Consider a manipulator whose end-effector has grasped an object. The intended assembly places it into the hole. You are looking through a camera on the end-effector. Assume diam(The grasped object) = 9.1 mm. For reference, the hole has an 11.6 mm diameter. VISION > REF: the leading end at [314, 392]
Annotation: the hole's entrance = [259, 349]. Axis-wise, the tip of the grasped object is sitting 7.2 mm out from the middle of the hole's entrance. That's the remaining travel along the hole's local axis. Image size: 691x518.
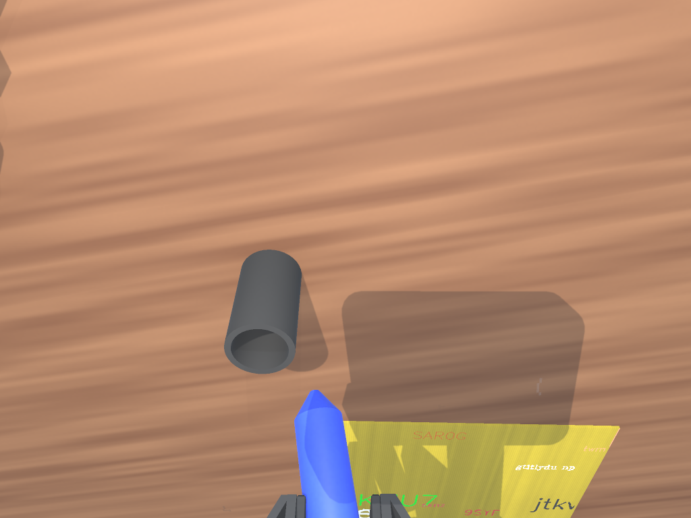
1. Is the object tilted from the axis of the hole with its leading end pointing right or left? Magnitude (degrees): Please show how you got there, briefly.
Leading end at [314, 392]
20 mm back along its center line: [329, 497]
If it were straight, that would be at [310, 486]
The difference has a component of 20.8 px right
At about 5.88 px/mm, that's 20.8 / 5.88 = 3.5 mm
Its tail end leans asin(3.5 / 20) = 10° that way, so its leading end points left
Answer: 10° left
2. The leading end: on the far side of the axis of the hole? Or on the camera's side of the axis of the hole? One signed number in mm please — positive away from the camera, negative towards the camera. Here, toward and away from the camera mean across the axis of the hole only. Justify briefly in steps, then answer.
Leading end at [314, 392], hole at [259, 349]
Gap along the axis ≈ 7.2 mm
Pushed straight in, it lands at [315, 364]
Its miss has a component of 10.1 px away from the camera
Scale that way ≈ 3.42 px/mm
Offset = 10.1 / 3.42 = 3.0 mm
Answer: 3.0
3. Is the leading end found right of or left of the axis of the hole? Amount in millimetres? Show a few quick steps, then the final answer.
Leading end at [314, 392], hole at [259, 349]
Gap along the axis ≈ 7.2 mm
Pushed straight in, it lands at [315, 364]
Its miss has a component of 57.0 px right
Scale that way ≈ 4.94 px/mm
Offset = 57.0 / 4.94 = 11.5 mm
Answer: 11.5 mm right
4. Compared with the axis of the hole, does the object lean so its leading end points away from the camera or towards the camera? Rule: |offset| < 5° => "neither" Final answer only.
Towards
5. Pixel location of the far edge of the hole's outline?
[258, 369]
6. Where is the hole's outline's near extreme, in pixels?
[260, 329]
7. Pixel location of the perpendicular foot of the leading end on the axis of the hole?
[255, 377]
